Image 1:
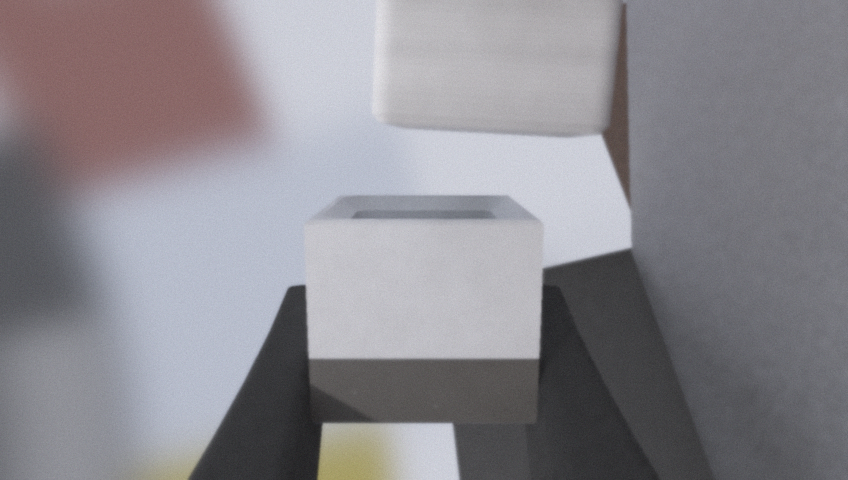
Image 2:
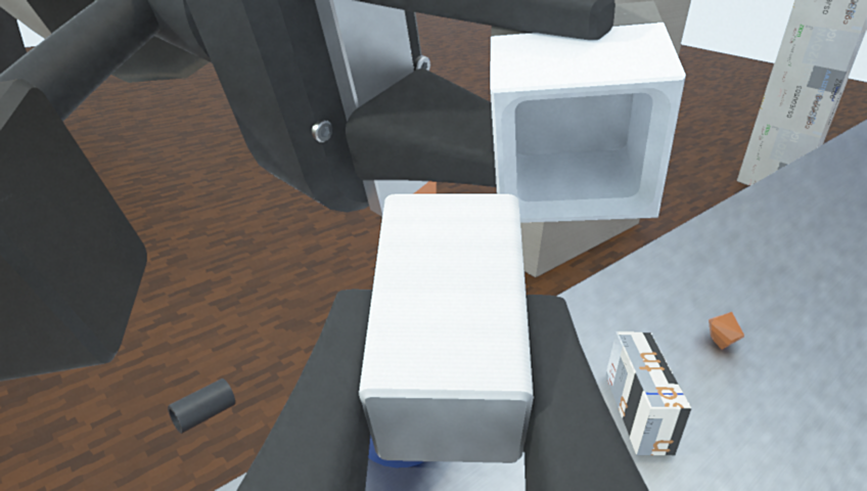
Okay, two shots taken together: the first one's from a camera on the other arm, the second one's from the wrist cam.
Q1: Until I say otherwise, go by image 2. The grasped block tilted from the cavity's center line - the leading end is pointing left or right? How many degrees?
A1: left, 1°
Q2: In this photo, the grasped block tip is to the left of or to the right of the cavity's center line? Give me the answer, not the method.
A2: left
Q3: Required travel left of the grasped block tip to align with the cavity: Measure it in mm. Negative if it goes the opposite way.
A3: -20
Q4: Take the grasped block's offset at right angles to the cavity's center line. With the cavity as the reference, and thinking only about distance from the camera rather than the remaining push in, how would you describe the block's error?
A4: Further from the camera than the target
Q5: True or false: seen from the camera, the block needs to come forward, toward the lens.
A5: True
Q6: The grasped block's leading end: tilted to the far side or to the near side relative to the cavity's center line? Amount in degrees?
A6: near side, 3°
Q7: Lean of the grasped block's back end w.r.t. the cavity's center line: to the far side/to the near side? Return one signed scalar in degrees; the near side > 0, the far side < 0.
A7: -3
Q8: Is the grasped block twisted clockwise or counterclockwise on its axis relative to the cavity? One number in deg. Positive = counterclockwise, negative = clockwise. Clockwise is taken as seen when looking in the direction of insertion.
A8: -5
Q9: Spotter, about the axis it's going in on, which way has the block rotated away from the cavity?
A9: Clockwise
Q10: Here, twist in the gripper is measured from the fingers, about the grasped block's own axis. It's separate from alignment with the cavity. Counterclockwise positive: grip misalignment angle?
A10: +2°
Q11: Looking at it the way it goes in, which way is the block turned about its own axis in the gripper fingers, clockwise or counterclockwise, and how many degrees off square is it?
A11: 2° counterclockwise
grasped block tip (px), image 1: (486, 131)
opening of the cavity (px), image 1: (423, 205)
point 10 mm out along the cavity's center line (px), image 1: (423, 127)
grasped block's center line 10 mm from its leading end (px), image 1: (494, 20)
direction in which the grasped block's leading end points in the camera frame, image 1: [-0.06, 0.99, 0.16]
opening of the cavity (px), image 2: (581, 159)
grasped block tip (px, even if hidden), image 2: (452, 236)
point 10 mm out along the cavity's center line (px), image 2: (588, 203)
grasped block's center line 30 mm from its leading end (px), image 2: (447, 421)
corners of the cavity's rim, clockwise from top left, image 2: (514, 108), (657, 99), (640, 205), (517, 210)
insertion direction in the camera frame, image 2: [0.07, -0.72, 0.69]
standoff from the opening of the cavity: 10 mm
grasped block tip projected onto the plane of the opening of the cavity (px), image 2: (455, 195)
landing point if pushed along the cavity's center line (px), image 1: (484, 231)
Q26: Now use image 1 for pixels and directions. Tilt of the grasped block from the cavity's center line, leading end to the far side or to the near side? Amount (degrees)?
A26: near side, 1°
